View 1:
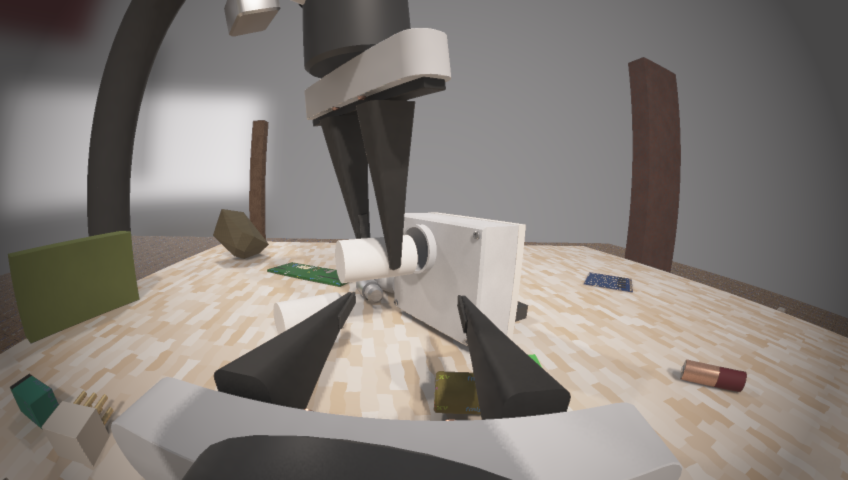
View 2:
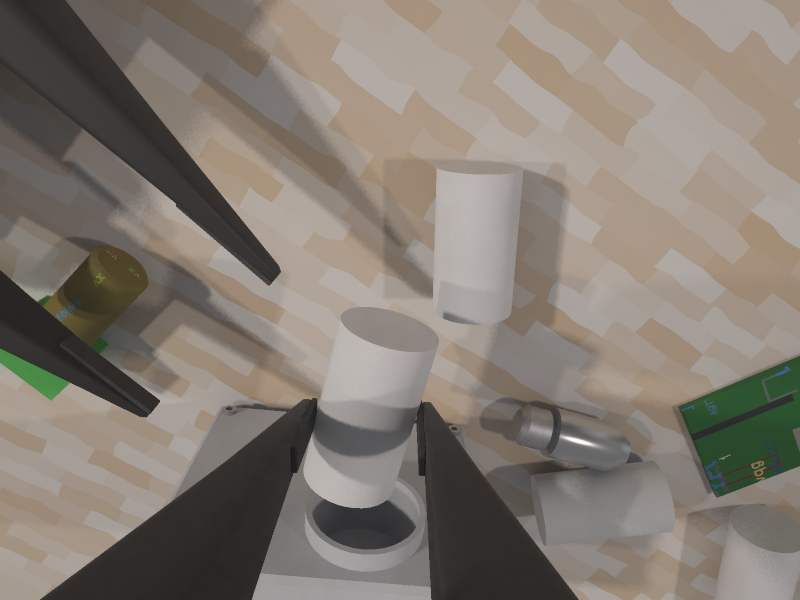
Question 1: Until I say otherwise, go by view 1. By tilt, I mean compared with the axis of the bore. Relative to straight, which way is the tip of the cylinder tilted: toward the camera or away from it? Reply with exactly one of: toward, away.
toward
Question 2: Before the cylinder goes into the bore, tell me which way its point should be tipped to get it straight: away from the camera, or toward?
Away
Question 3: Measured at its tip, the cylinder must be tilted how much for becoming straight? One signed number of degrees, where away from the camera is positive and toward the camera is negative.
+9°
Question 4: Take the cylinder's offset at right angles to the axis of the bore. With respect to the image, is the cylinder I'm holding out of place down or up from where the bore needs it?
down
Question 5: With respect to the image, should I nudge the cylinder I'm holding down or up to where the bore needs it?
up
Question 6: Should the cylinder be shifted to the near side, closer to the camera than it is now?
No
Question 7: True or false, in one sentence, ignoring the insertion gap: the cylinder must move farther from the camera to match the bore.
True, it must move farther from the camera.
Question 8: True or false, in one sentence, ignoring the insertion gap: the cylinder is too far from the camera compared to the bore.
False, it is not too far from the camera.
